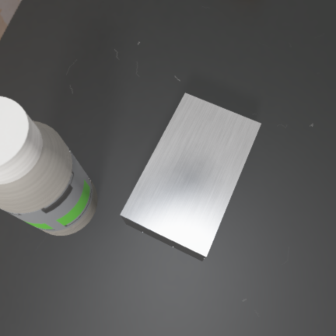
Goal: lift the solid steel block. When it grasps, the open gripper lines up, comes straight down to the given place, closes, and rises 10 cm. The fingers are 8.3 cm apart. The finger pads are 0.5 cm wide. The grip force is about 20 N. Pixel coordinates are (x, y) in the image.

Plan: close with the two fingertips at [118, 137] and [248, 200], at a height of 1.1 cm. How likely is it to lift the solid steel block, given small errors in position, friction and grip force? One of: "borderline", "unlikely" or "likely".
likely
